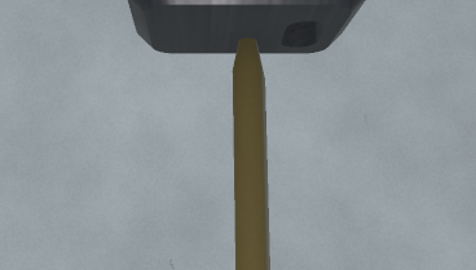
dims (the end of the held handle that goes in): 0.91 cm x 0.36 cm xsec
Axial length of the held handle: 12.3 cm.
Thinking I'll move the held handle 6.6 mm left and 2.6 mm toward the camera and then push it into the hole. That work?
No. That move goes the wrong way. Turn the held handle 9.9° clockwise, as seen from its back end. Shift the held handle 6.6 mm right and 2.6 mm toward the camera. Then guide it straight in.

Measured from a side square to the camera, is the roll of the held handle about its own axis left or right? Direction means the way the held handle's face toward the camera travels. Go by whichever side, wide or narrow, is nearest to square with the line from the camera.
left
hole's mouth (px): (302, 35)
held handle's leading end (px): (248, 44)
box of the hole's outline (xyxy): [280, 21, 325, 47]
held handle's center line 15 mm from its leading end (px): (251, 163)
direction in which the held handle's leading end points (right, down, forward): [-0.01, -0.98, 0.21]
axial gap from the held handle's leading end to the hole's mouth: 0.2 mm
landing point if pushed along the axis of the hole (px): (248, 43)
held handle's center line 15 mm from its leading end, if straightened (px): (251, 163)
